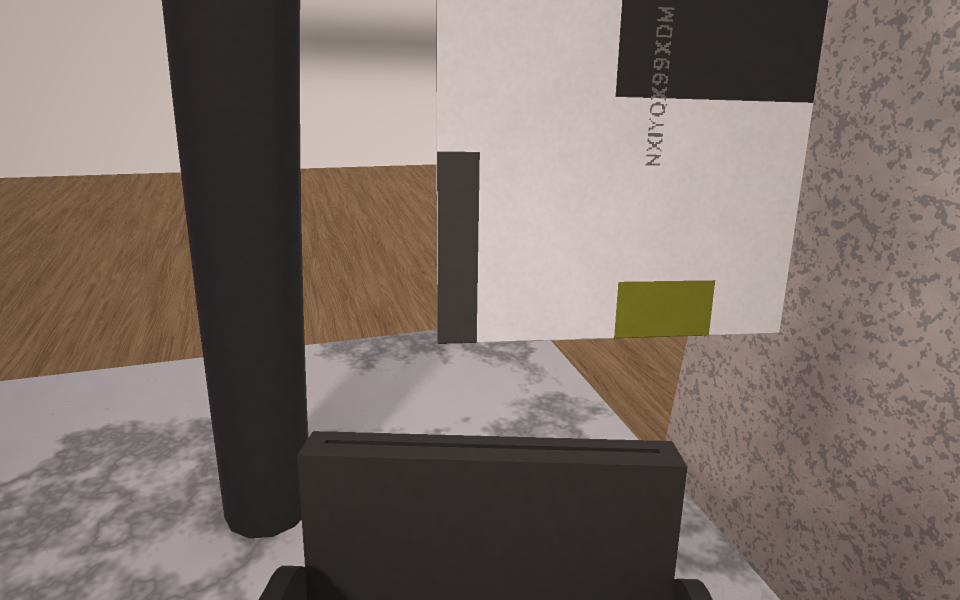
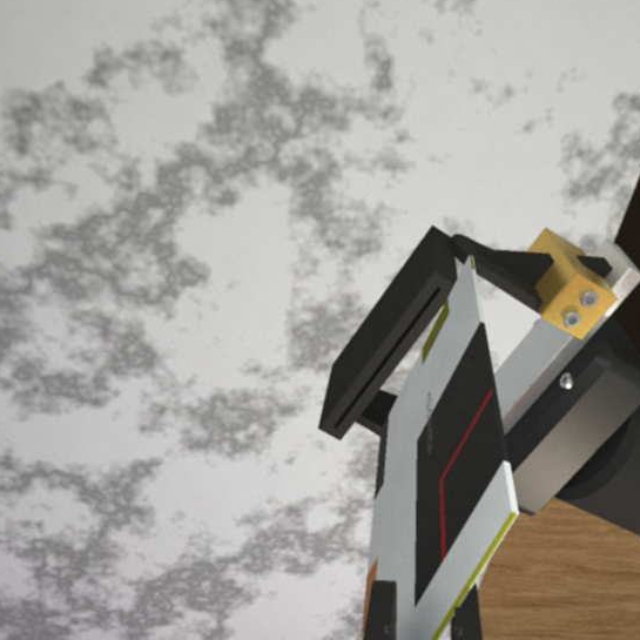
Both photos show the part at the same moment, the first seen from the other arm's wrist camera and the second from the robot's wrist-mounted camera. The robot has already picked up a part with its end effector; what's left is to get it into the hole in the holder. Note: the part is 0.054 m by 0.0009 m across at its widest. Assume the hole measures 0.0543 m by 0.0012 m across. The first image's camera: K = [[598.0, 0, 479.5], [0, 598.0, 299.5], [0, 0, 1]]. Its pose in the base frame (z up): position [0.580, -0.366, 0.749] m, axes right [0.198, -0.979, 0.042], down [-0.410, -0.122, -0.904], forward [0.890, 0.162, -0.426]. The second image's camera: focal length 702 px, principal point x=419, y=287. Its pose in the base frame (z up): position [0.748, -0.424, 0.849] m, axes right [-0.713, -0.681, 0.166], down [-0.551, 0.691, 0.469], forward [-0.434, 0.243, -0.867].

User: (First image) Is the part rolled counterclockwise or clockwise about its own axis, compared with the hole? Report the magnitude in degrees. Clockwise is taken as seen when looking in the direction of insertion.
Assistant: counterclockwise, 10°
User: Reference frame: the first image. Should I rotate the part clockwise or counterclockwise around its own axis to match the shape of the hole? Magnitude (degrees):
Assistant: clockwise, 10°
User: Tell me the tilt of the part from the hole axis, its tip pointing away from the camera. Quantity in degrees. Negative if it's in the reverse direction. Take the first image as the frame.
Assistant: 0
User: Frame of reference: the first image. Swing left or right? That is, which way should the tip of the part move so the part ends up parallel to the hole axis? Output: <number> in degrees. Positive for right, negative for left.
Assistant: 0
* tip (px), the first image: x=614, y=337
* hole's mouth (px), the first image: x=491, y=446
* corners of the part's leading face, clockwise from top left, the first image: x=446, y=342, x=767, y=332, x=770, y=334, x=446, y=344
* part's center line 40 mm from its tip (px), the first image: x=636, y=56
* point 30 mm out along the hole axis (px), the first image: x=495, y=264
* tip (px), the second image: x=424, y=348
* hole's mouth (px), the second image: x=384, y=361
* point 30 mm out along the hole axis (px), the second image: x=379, y=423
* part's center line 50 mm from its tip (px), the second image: x=424, y=481
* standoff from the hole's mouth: 19.2 mm
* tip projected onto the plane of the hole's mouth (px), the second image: x=423, y=313
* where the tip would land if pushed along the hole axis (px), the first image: x=605, y=451
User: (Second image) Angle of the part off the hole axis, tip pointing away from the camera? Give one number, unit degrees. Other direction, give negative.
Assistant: 0
